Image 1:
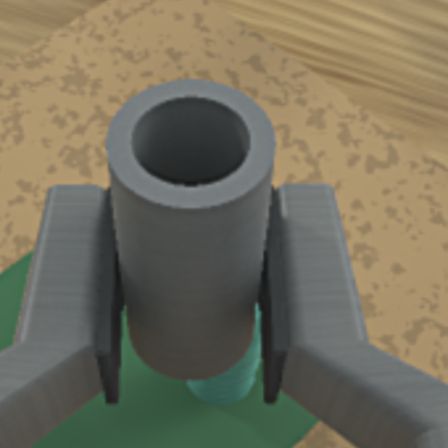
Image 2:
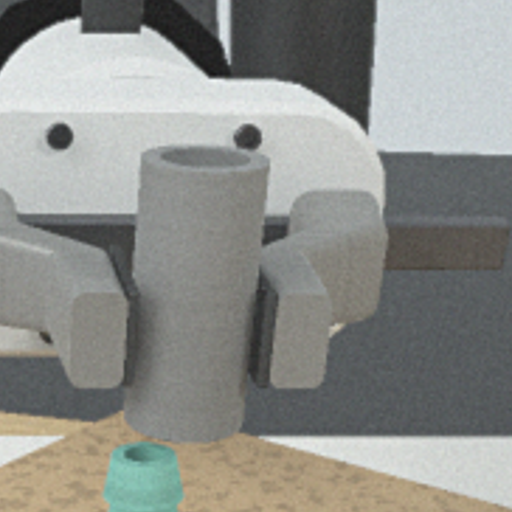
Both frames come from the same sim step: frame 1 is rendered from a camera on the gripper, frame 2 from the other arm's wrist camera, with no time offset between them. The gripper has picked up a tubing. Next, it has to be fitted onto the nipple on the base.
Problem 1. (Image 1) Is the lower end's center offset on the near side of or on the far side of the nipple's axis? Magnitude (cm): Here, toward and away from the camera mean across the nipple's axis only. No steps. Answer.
Near side, 0.73 cm

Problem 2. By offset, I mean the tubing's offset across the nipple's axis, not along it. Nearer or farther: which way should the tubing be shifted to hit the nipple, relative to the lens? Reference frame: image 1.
Farther

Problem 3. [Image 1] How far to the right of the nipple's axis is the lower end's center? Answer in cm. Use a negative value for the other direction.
-0.59

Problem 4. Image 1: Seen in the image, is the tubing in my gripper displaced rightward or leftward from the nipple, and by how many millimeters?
Leftward, 5.9 mm

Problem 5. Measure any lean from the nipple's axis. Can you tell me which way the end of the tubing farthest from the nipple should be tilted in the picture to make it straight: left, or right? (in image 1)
Right

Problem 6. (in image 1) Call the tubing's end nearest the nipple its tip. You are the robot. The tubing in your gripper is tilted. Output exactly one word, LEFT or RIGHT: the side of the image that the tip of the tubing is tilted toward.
RIGHT

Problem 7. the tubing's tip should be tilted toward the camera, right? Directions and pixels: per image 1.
no

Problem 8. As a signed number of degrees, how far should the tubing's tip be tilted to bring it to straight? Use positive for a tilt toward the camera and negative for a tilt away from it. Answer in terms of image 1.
-2°
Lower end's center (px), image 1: [190, 325]
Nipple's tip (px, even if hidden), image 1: [235, 297]
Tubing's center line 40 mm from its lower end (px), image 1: [190, 148]
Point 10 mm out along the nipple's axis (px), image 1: [241, 264]
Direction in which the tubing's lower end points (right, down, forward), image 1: [0.02, 0.71, 0.71]
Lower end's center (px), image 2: [182, 420]
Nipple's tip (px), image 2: [143, 454]
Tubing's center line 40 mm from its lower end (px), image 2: [204, 167]
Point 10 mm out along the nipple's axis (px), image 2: [144, 393]
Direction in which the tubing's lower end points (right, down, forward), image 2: [-0.01, 0.90, 0.43]
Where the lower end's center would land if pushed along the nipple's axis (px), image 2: [181, 436]
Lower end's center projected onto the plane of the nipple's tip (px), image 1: [189, 333]
